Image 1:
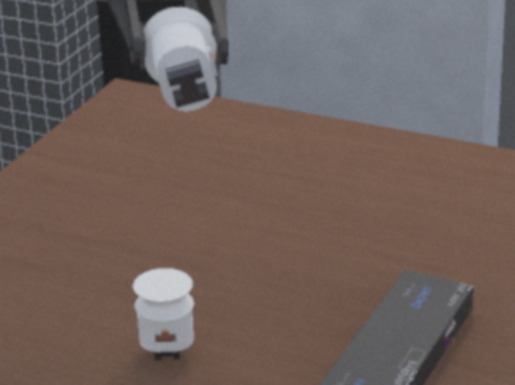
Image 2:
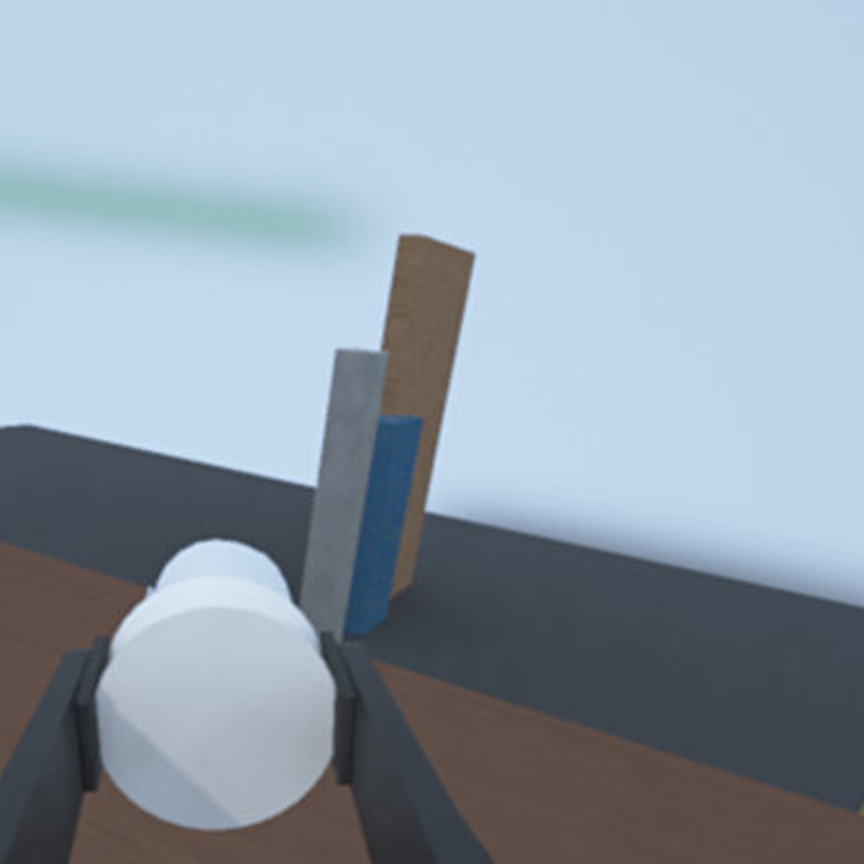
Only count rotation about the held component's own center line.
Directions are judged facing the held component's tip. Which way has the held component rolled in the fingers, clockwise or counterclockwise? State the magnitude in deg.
counterclockwise, 18 degrees
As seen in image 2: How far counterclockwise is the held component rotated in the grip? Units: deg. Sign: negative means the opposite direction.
-18
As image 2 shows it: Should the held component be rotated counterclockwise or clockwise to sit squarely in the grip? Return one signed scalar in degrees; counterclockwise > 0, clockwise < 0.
18
